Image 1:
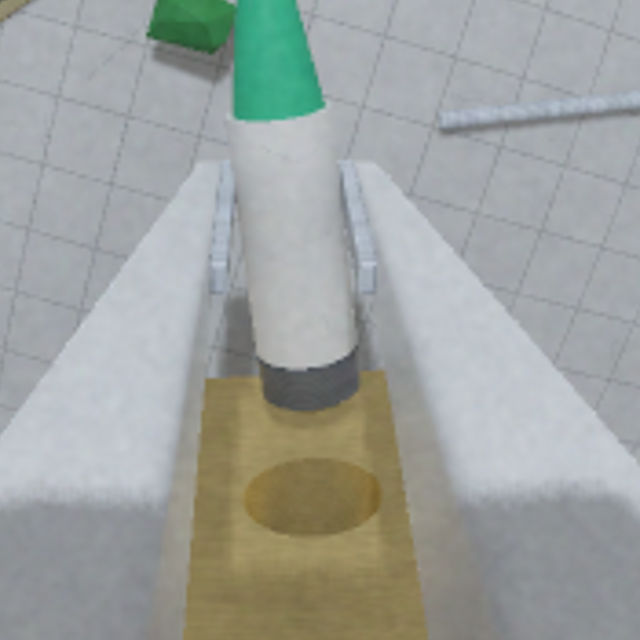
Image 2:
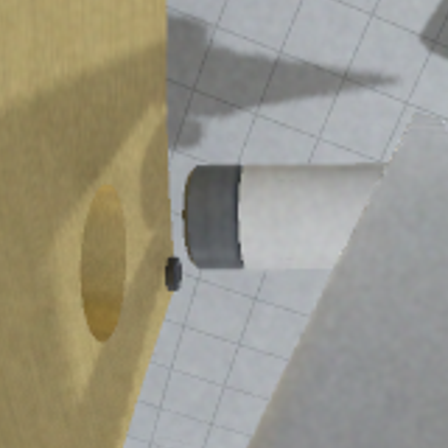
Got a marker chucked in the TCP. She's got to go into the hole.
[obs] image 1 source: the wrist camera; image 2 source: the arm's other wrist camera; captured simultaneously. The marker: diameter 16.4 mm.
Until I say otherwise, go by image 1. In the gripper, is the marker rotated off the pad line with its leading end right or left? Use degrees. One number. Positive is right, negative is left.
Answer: 7
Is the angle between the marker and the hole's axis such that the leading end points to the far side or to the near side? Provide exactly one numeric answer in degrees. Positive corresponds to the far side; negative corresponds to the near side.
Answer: 1
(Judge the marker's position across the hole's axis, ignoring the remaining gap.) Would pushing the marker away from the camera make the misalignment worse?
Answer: Yes
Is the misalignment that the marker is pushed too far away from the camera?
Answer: Yes
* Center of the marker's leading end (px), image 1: [311, 390]
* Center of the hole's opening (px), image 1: [312, 495]
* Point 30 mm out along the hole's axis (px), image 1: [305, 322]
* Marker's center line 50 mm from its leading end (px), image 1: [277, 97]
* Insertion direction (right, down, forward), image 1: [0.05, 0.97, 0.24]
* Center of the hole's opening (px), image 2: [105, 263]
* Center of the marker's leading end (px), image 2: [193, 217]
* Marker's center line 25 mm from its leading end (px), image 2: [350, 215]
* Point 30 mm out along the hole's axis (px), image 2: [319, 274]
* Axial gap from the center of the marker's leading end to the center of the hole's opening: 9.6 mm
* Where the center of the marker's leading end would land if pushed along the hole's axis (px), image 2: [135, 214]
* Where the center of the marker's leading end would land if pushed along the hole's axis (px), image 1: [313, 438]
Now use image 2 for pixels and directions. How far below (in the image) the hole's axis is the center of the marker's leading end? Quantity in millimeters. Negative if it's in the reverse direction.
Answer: -7.5
